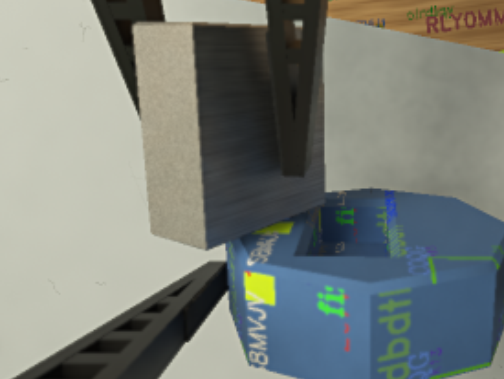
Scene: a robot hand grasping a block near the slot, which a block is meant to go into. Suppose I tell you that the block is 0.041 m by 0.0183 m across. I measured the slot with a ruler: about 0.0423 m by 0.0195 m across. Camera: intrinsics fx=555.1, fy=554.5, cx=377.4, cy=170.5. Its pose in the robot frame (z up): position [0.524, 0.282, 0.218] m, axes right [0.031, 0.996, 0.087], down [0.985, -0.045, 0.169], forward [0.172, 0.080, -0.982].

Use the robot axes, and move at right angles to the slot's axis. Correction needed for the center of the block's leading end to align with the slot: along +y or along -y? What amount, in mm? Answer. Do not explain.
26 mm +y
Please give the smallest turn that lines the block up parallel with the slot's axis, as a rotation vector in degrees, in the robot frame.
[0, 0, 0]
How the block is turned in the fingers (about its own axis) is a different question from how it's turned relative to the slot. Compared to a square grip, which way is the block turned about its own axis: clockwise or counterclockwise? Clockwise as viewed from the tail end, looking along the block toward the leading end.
clockwise
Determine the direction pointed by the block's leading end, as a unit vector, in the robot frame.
[1.00, -0.04, -0.06]
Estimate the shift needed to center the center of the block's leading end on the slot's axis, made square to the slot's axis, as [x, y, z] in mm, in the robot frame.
[0.7, 26.3, -3.4]
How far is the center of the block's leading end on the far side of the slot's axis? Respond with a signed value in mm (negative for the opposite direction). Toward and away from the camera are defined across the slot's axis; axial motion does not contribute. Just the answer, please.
-2
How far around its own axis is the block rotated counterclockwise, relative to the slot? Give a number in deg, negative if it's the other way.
-33
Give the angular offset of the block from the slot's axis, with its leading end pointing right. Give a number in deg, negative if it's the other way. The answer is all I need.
0
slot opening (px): (351, 222)
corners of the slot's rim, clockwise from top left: (320, 200), (386, 200), (391, 253), (303, 252)
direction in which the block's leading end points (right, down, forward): [-0.01, 0.97, 0.23]
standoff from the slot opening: 3 mm
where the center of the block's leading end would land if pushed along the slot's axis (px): (246, 229)
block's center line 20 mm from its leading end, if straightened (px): (242, 140)
